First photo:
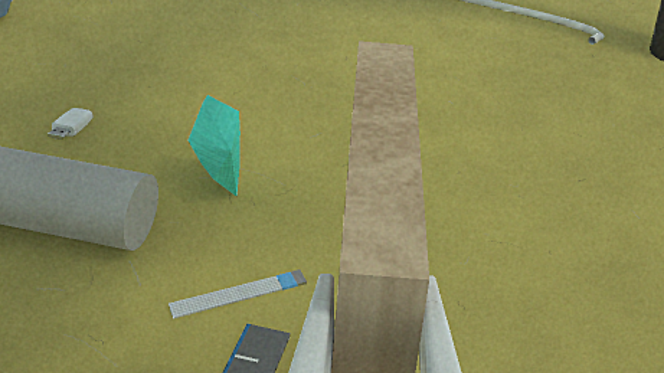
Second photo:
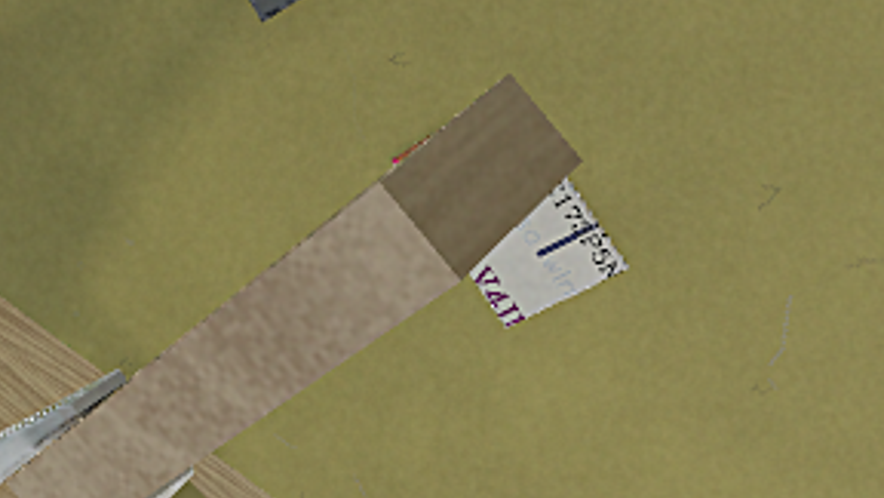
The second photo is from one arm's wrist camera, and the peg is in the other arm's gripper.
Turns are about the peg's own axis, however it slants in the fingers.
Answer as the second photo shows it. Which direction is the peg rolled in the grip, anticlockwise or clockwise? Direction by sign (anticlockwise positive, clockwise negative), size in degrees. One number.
4

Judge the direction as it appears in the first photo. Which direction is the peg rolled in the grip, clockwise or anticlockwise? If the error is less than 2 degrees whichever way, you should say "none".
Clockwise

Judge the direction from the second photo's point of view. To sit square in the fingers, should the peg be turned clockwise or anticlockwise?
Clockwise

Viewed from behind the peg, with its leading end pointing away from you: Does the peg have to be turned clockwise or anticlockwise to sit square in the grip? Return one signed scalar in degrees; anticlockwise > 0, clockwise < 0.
4

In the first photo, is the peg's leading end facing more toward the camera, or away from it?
Away
